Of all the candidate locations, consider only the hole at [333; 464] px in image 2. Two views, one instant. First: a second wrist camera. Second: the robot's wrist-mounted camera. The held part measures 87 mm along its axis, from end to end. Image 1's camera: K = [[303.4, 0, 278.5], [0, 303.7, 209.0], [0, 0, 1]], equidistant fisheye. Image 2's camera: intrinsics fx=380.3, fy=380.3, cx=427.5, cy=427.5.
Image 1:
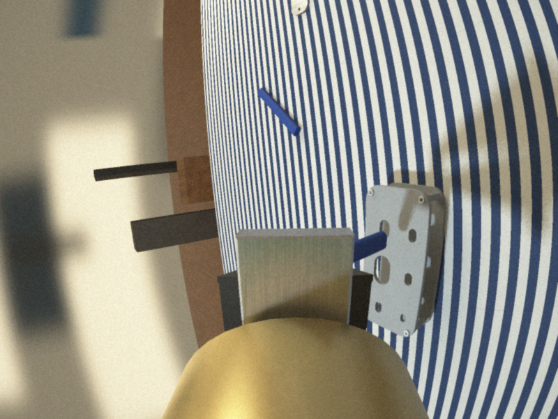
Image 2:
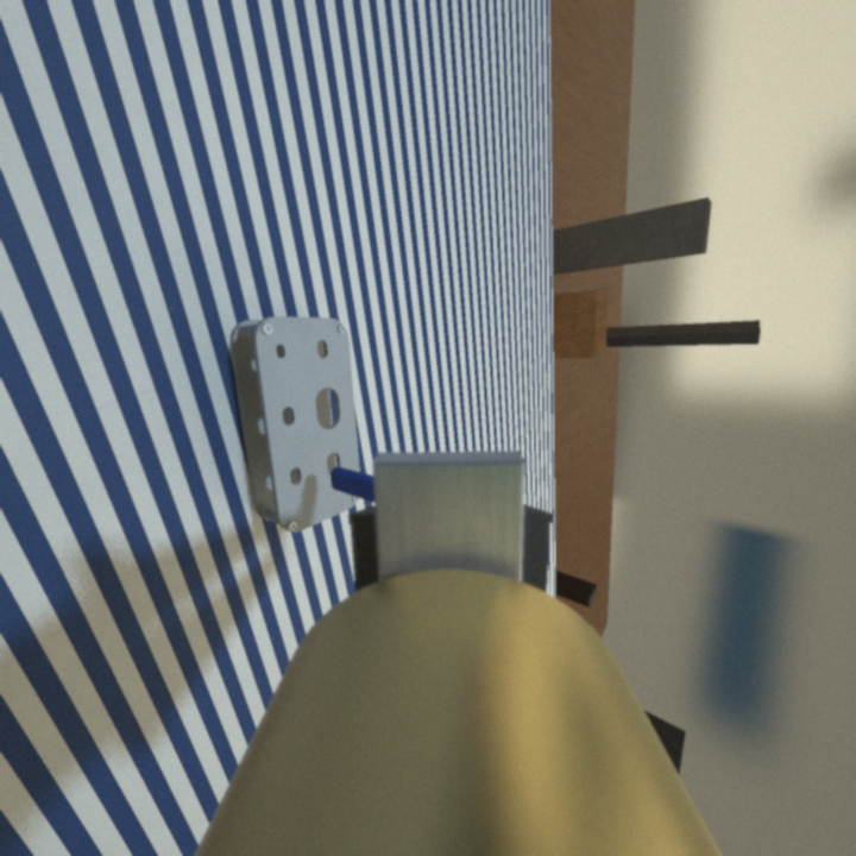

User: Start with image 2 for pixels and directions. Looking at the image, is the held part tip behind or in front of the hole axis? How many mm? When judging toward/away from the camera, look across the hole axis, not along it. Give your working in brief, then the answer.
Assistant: Image 2: tip at x=336, y=478, hole at x=333, y=464
Image 1: tip at x=382, y=239, hole at x=384, y=229
Let g be the gap along the axis, d the offset away from image 2's camera, and s the offset downward in image 2
s ≈ 6.4 mm
In image 2 it looks 3.2 mm out along the axis: 0.63 g + 0.78 d - 0.02 s = 3.2
In image 1 it looks 6.0 mm across the axis (down is positive): -0.81 d - 0.59 s = 6.0
Solving: g = 20.2 mm, d = -12.1 mm
Final answer: 12.1 mm in front

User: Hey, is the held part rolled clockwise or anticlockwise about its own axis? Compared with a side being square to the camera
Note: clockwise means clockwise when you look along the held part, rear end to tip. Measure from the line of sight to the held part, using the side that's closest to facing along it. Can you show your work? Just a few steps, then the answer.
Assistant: Across its tip, its midline runs from x=335, y=467 to x=337, y=488
Square to the camera, that would run from x=340, y=467 to x=332, y=488
So it's rolled about 29° anticlockwise
Final answer: anticlockwise

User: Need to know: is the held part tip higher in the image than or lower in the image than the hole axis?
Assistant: lower

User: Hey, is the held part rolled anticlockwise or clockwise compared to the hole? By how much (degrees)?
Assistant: 1° clockwise

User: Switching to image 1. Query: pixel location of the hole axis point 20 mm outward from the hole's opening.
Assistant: x=365, y=234

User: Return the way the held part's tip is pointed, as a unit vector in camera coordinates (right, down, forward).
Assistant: [0.81, -0.17, 0.56]

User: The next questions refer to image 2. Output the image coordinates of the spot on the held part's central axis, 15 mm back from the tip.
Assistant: x=356, y=483

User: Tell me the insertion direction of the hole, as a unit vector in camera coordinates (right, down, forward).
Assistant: [-0.77, -0.11, 0.62]

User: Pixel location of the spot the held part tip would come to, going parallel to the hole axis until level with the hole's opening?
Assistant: x=312, y=470

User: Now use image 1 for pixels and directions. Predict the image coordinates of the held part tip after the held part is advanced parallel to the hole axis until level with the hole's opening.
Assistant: x=400, y=233
